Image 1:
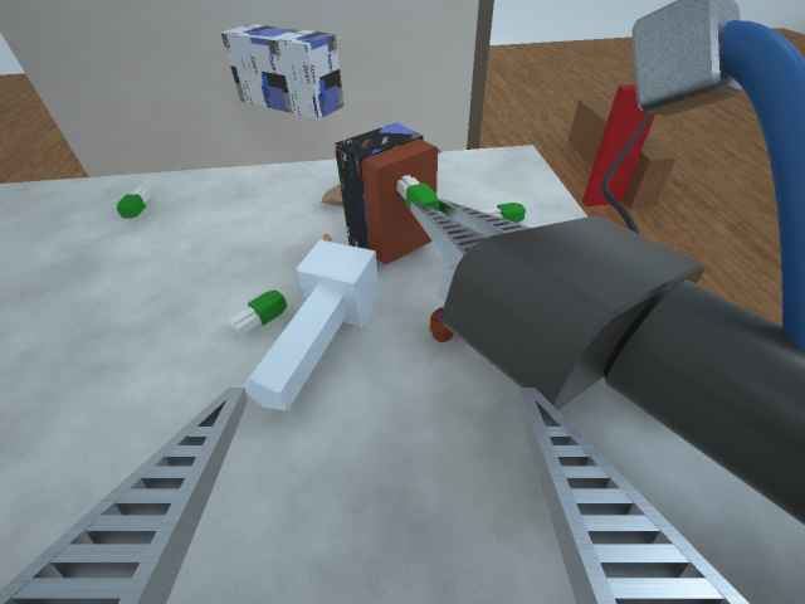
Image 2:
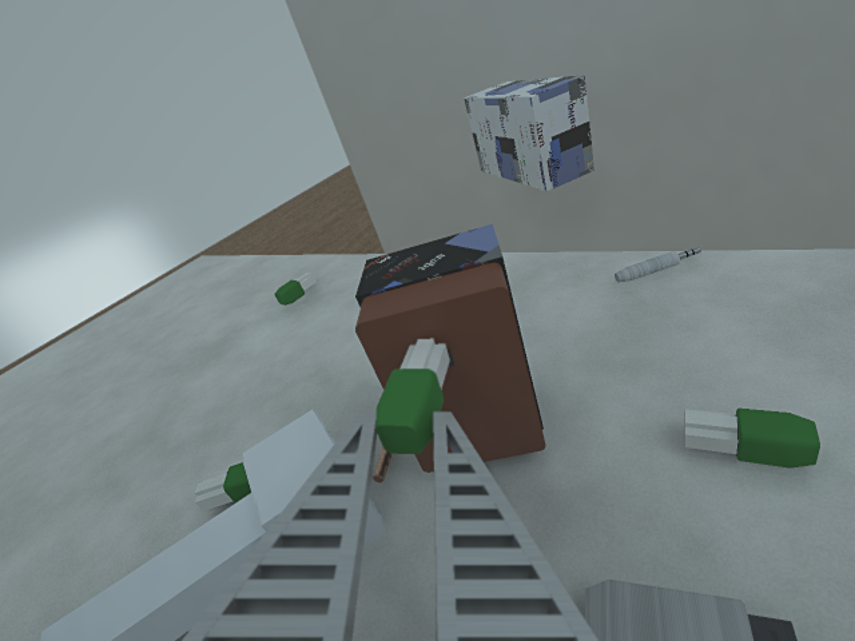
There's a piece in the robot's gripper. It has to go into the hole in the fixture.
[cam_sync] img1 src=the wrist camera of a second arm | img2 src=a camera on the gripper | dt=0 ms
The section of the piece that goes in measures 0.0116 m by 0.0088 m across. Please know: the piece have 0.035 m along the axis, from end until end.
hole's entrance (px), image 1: [403, 190]
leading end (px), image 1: [405, 183]
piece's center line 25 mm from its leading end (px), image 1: [423, 202]
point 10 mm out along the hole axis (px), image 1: [413, 196]
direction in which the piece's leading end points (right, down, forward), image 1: [-0.42, -0.62, 0.66]
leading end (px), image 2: [430, 352]
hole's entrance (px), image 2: [433, 361]
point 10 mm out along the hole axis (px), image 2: [434, 382]
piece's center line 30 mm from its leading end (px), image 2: [403, 425]
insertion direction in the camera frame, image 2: [0.01, -0.54, 0.84]
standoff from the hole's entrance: 1 mm
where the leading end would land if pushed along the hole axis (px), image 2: [430, 349]
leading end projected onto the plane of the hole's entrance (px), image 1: [403, 182]
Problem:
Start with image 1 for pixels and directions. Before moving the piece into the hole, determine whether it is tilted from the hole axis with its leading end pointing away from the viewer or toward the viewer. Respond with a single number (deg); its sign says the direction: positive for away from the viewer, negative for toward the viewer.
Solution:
10
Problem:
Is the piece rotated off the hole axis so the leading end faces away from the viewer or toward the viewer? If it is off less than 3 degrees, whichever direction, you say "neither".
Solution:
away
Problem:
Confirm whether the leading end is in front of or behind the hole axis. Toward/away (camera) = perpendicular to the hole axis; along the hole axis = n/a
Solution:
in front
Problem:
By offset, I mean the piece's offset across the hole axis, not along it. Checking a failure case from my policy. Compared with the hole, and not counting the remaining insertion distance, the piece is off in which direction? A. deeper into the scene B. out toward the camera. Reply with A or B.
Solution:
B
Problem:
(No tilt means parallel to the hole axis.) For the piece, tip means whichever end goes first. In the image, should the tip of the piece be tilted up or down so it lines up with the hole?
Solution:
down
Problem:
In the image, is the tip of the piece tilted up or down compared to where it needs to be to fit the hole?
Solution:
up
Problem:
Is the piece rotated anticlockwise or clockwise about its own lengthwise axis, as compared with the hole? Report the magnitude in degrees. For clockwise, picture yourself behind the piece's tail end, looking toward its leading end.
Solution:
clockwise, 4 degrees
